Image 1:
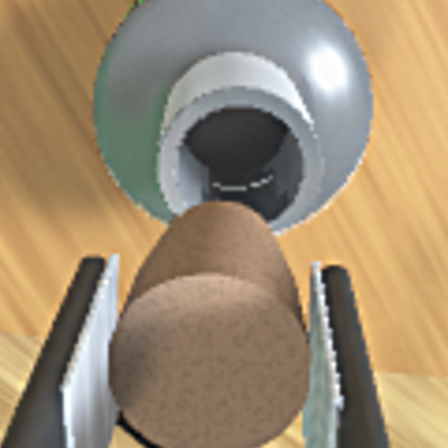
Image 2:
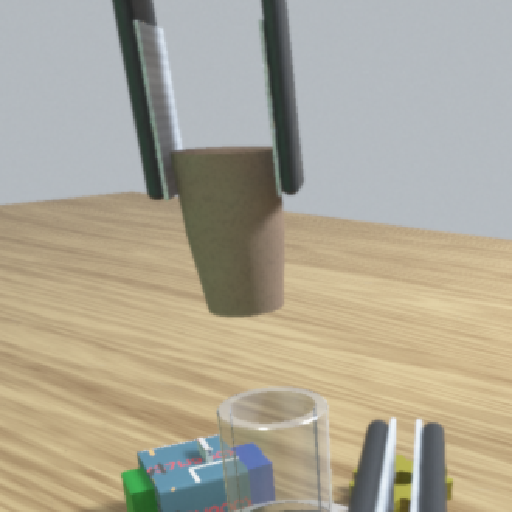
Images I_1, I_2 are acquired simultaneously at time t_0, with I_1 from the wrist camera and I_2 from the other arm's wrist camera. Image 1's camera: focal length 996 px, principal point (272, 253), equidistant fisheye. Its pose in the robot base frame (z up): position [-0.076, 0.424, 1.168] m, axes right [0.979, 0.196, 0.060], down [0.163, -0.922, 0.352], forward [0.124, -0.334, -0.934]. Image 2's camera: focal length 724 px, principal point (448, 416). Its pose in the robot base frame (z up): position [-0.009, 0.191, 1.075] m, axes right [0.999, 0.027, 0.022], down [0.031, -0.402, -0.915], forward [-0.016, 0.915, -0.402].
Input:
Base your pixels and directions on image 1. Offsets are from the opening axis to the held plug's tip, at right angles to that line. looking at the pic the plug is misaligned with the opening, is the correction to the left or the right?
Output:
to the right
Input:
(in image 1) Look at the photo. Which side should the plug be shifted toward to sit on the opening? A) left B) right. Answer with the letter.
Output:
B
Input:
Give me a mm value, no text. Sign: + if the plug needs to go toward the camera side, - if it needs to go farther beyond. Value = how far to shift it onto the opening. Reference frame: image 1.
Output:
5.5
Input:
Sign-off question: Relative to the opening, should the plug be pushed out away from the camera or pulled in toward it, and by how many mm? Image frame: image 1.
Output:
In toward the camera, 5.5 mm
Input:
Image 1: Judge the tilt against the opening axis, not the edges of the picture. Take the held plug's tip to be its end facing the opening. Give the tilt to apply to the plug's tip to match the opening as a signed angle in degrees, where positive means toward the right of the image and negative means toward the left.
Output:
-2°
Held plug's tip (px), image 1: (219, 258)
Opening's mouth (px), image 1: (239, 169)
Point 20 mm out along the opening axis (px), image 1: (243, 202)
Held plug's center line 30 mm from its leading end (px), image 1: (211, 342)
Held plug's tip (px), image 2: (246, 306)
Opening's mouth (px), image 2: (272, 406)
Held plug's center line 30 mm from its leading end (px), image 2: (229, 184)
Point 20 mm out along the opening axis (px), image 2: (267, 337)
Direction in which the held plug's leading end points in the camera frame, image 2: [0.02, 0.91, 0.41]
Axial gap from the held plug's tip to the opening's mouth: 3.01 cm
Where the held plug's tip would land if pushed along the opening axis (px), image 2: (256, 414)
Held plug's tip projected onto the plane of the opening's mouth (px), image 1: (217, 199)
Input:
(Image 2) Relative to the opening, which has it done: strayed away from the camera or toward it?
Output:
toward
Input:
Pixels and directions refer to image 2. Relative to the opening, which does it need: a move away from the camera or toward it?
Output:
away
